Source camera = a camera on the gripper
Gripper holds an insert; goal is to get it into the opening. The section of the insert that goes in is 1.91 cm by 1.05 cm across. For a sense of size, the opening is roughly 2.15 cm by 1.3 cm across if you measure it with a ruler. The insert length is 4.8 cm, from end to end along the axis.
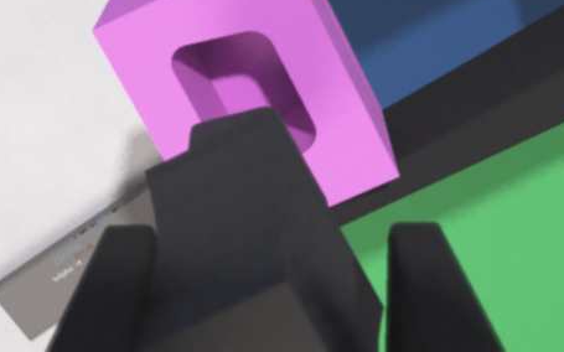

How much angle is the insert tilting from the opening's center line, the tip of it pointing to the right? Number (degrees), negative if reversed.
-1.7
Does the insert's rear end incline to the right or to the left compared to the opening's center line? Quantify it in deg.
1.7° right
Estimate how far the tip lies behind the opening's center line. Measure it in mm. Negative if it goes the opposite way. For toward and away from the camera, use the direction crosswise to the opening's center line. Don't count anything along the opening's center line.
4.4
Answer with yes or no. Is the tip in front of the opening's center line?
No
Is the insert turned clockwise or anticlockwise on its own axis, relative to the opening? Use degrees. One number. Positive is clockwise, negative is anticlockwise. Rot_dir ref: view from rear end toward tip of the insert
-1.5
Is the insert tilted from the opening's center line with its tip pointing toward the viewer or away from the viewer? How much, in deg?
1.2° away
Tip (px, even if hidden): (263,172)
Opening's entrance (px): (248,105)
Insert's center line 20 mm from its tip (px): (267,259)
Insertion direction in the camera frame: [0.02, -0.27, 0.96]
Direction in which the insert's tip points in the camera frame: [-0.01, -0.25, 0.97]
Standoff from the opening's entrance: 9.9 mm
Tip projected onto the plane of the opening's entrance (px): (264,137)
